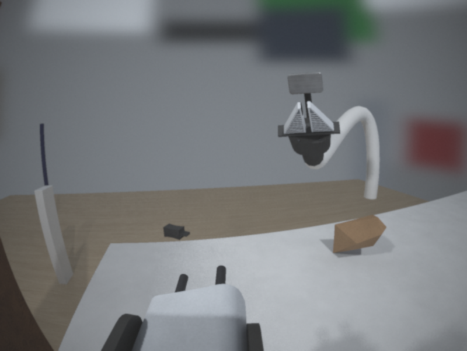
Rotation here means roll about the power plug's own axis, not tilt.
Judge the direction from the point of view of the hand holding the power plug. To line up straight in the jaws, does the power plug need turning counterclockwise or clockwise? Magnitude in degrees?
18° clockwise
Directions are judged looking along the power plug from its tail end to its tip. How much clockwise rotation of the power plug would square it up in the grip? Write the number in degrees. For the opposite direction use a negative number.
+18
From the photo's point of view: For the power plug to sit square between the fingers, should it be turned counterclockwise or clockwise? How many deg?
18° clockwise
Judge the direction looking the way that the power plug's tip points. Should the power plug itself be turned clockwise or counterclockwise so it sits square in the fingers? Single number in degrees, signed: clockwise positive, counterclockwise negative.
+18
